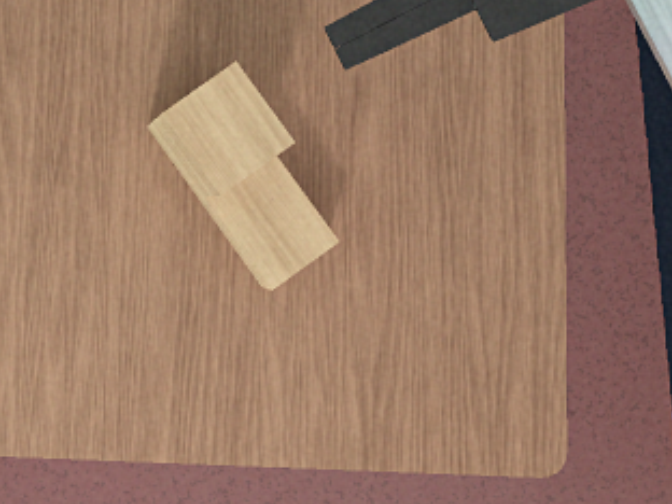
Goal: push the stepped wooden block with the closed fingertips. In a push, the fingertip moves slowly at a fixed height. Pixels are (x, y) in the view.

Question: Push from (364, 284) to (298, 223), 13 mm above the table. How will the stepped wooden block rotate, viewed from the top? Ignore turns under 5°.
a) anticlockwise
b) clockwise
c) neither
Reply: c
